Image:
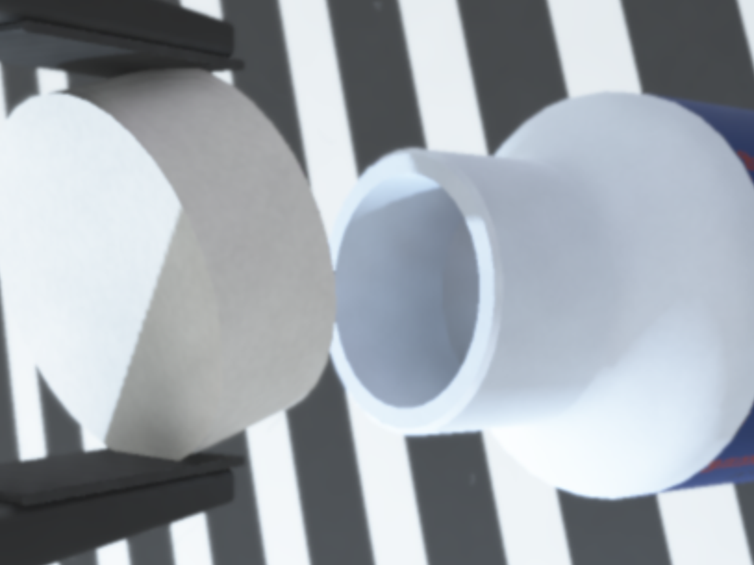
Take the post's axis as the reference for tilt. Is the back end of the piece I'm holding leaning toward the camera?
Yes.
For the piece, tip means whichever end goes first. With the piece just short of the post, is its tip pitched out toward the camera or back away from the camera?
Back away from the camera
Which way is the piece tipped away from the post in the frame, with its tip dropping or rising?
rising
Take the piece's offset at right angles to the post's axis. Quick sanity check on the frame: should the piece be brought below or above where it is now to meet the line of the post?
Below
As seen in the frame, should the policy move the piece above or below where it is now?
Below
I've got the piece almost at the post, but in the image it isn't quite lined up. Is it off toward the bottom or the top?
top
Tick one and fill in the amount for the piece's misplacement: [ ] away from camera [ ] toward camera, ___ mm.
Away from camera, 4.6 mm
